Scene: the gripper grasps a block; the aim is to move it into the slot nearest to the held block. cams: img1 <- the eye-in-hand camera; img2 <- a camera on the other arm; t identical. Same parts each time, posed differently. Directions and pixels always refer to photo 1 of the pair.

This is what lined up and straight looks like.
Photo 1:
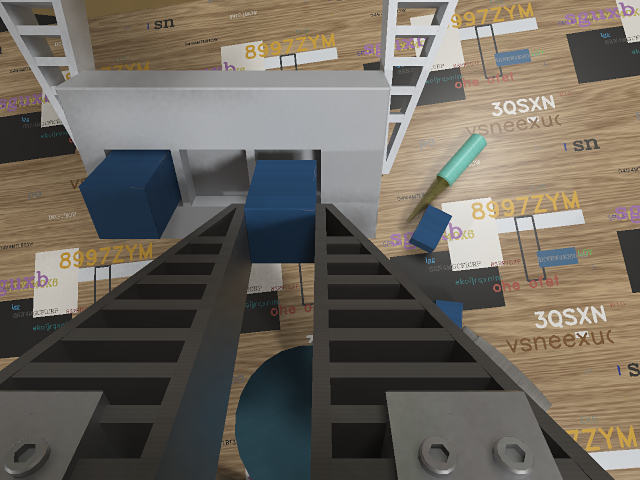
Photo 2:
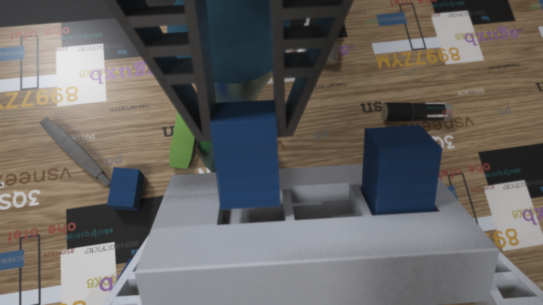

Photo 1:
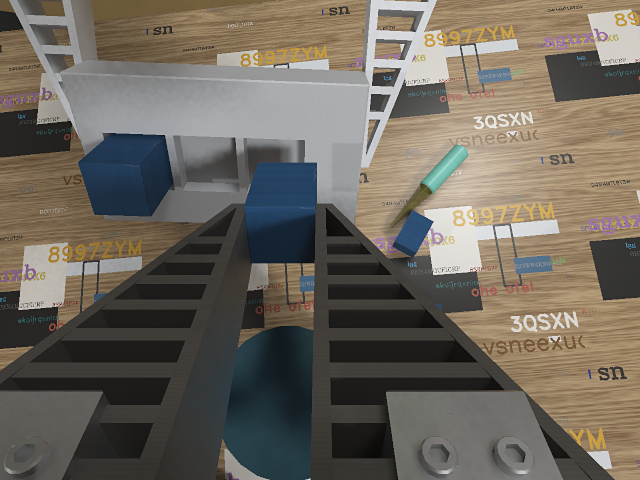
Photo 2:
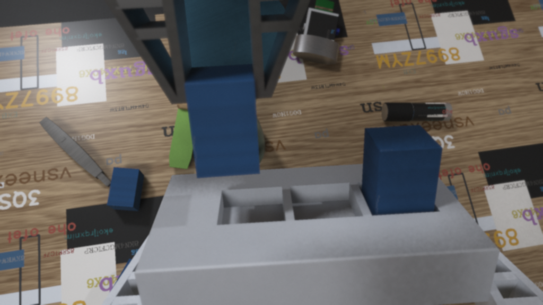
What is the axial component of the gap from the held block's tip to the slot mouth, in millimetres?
14.5 mm

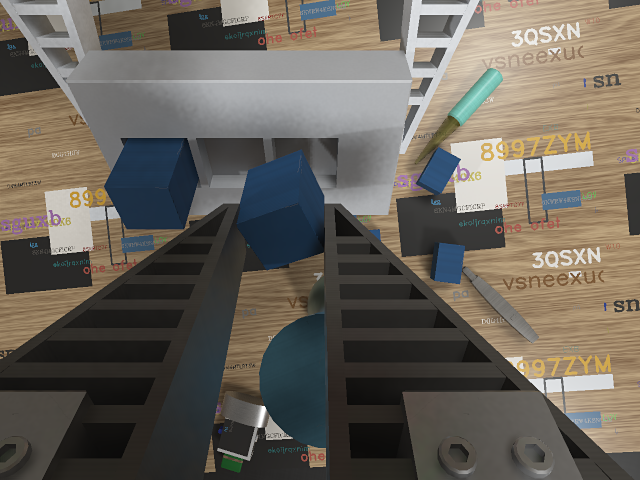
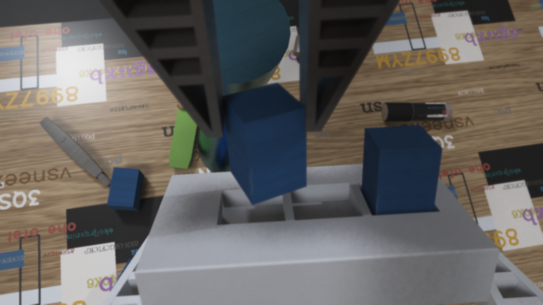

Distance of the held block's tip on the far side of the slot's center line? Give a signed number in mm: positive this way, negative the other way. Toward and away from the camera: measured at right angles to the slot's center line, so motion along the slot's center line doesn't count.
+0.8

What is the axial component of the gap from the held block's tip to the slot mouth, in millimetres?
7.9 mm

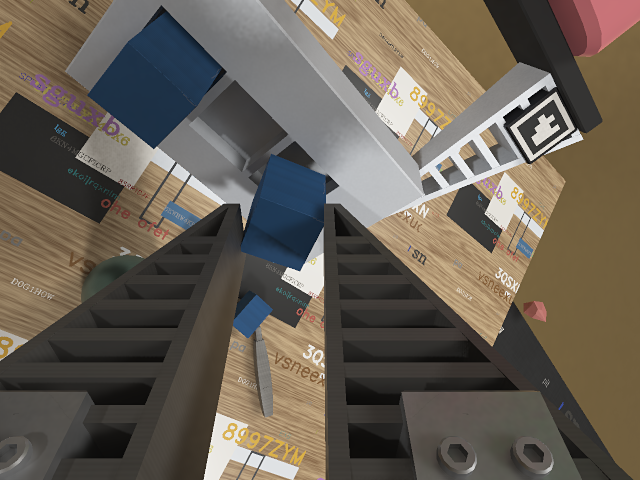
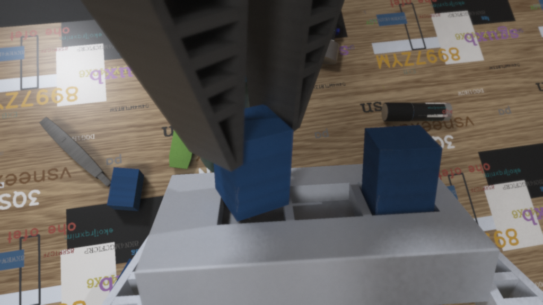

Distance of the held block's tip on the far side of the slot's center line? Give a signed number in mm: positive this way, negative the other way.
+1.7

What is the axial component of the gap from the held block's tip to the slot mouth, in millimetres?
1.5 mm

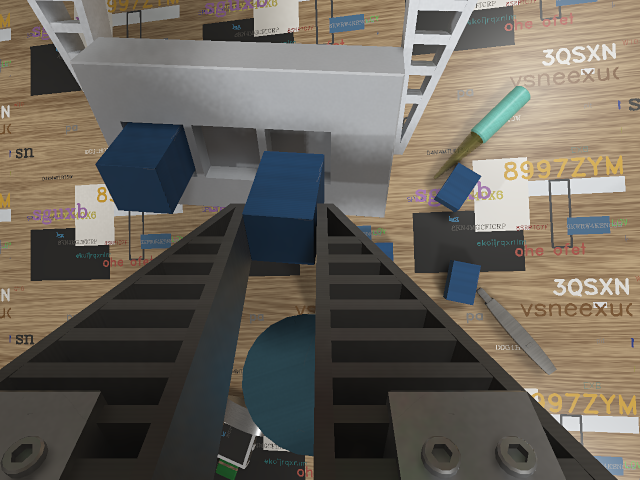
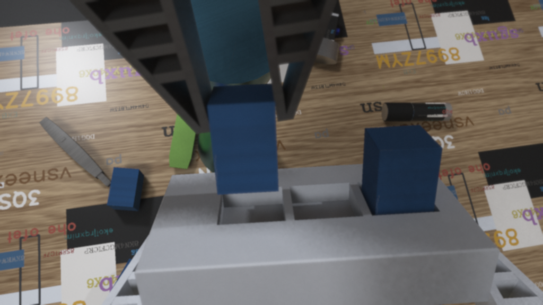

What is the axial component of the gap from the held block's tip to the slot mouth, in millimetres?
8.7 mm
